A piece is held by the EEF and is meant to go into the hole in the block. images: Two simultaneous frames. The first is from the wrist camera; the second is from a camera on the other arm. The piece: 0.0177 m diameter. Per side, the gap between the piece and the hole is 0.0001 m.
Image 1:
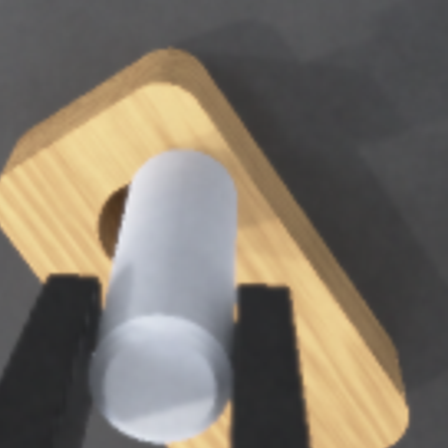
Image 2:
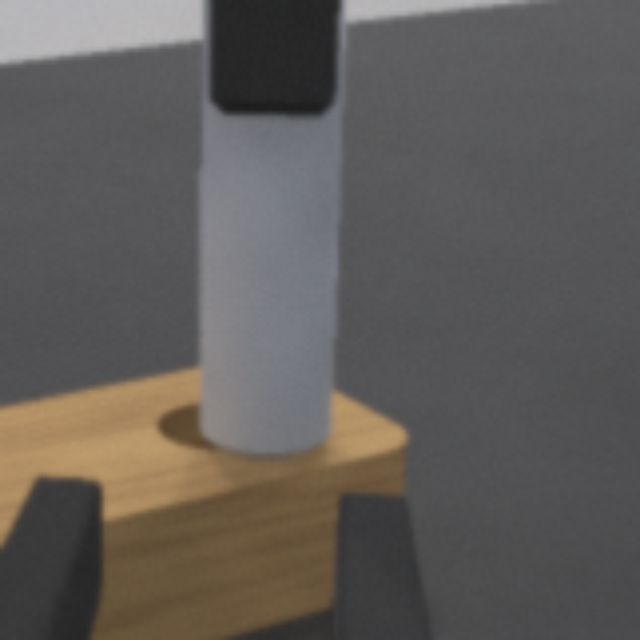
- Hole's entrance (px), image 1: x=151, y=229
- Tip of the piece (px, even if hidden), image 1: x=183, y=195
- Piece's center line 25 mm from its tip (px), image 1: x=175, y=258
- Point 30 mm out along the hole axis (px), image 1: x=135, y=309
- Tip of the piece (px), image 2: x=265, y=440
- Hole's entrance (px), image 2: x=220, y=425
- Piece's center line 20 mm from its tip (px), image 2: x=268, y=299
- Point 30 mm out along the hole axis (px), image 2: x=223, y=214
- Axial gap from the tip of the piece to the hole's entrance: 0.2 mm
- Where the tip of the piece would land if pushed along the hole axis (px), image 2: x=265, y=441
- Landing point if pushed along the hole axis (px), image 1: x=183, y=195

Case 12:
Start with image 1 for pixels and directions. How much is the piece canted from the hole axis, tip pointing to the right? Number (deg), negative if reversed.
0

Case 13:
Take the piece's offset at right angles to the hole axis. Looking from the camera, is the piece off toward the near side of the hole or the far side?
Near side

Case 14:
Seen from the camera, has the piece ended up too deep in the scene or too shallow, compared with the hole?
Too shallow

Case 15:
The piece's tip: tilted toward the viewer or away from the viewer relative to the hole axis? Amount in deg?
0 deg

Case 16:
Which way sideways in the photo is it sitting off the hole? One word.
right

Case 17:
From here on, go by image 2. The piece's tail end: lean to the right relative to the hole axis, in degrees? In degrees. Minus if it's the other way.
0
